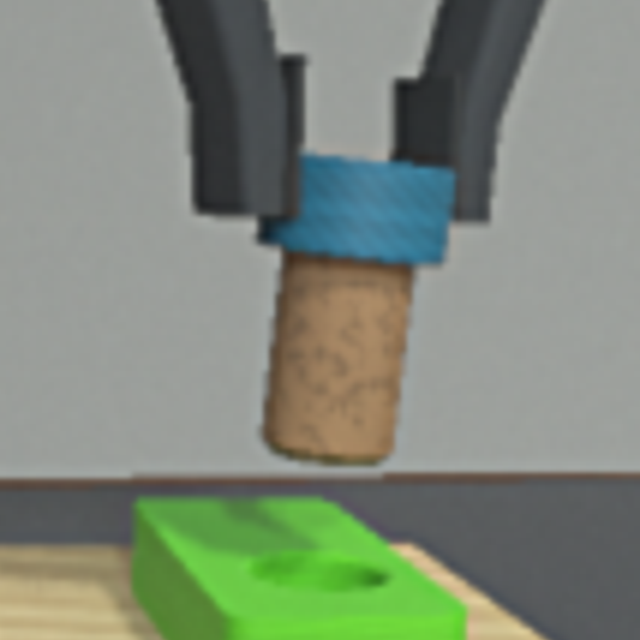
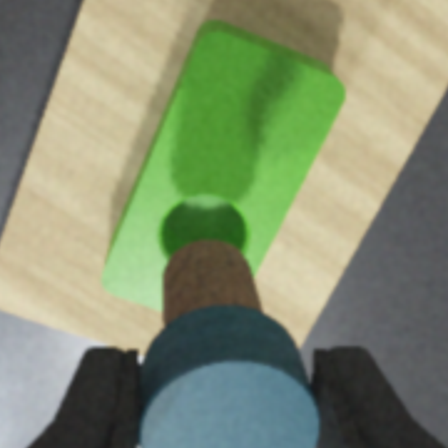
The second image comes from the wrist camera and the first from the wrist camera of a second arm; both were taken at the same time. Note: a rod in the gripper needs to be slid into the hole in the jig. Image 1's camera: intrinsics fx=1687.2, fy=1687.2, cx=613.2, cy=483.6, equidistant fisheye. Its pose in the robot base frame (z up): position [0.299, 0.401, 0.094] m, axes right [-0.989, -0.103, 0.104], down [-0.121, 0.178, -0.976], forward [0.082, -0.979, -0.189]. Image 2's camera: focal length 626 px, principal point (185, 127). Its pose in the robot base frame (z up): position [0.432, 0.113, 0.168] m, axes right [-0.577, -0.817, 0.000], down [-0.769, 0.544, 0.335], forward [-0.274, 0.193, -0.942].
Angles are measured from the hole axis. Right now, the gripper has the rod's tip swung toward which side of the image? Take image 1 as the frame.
Left
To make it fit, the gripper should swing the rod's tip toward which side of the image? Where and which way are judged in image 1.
Right
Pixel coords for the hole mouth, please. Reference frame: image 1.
(317, 570)
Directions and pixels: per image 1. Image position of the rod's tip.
(325, 457)
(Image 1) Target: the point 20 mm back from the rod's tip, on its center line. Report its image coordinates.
(340, 327)
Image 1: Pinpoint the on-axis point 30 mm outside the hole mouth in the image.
(331, 379)
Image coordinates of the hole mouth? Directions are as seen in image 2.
(204, 236)
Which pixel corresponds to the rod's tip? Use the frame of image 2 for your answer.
(206, 275)
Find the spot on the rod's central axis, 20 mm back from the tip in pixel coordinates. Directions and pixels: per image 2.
(215, 331)
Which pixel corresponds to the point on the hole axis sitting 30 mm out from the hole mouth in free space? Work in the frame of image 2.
(208, 307)
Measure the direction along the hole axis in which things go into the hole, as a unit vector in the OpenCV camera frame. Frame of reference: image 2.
[0.00, -0.34, 0.94]
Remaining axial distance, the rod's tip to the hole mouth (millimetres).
18.0 mm
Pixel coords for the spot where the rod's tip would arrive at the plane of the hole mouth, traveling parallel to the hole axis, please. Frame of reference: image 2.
(204, 236)
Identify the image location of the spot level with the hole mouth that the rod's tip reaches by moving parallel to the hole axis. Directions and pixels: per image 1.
(317, 570)
